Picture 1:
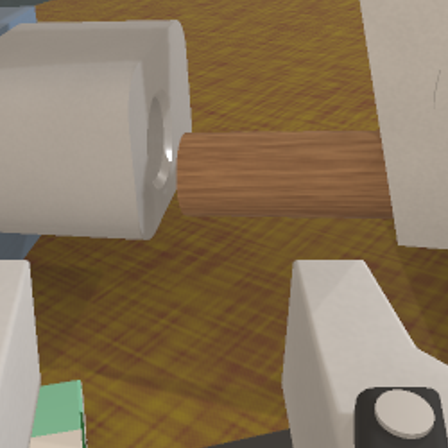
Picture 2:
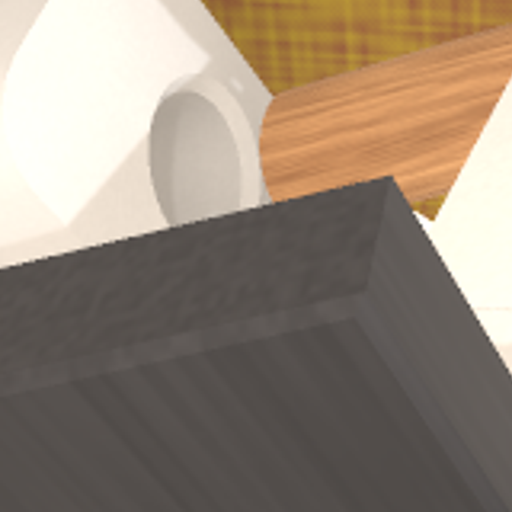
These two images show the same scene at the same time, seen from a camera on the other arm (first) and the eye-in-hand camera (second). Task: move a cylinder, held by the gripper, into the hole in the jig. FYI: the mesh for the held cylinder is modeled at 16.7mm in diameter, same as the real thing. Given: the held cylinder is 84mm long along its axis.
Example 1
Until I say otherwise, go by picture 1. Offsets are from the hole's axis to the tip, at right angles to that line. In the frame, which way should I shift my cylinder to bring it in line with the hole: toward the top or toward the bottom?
top
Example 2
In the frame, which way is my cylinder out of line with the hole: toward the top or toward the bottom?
bottom
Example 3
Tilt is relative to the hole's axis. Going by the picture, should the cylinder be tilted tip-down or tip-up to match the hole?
tip-up
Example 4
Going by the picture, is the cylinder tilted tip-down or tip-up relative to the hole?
tip-down
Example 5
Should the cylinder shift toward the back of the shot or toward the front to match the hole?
Toward the back
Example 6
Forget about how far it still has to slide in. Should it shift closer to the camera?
No
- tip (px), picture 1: [186, 174]
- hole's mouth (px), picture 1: [160, 138]
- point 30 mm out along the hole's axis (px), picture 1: [305, 141]
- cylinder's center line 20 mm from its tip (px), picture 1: [285, 174]
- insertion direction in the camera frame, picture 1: [-0.97, -0.01, 0.25]
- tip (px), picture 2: [300, 159]
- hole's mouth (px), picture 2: [208, 163]
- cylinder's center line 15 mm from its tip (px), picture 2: [411, 127]
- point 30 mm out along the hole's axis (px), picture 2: [440, 90]
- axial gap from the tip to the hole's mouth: 6.8 mm
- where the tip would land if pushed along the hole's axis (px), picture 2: [251, 174]
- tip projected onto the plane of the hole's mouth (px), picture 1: [153, 173]
